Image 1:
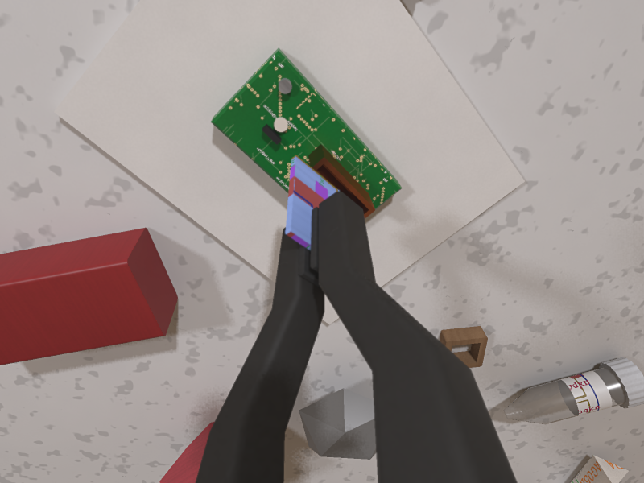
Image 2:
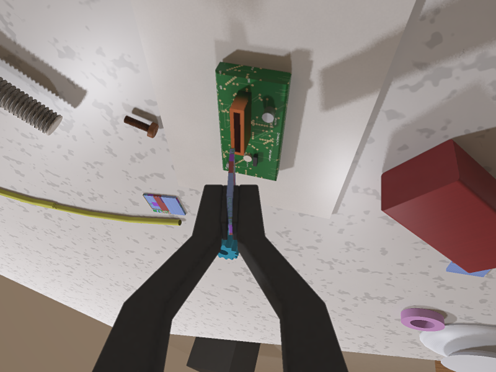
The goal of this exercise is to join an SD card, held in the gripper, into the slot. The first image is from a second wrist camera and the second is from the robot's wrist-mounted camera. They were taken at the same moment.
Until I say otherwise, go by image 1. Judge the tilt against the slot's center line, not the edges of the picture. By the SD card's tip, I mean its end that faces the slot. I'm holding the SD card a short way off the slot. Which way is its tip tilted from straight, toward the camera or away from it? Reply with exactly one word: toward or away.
toward
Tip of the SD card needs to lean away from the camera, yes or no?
Yes
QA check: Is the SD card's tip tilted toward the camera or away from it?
The tip is tilted 15° toward the camera.
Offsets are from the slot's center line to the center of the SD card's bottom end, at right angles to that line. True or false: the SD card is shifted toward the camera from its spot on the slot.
True
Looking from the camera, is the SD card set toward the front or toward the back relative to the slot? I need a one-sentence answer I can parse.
It is set toward the front.
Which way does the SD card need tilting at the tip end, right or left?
Left
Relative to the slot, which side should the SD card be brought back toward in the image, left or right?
Right
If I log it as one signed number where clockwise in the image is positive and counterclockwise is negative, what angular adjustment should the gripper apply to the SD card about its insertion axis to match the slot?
2°
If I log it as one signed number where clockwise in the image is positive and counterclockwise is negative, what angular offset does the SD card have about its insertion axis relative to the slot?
-2°
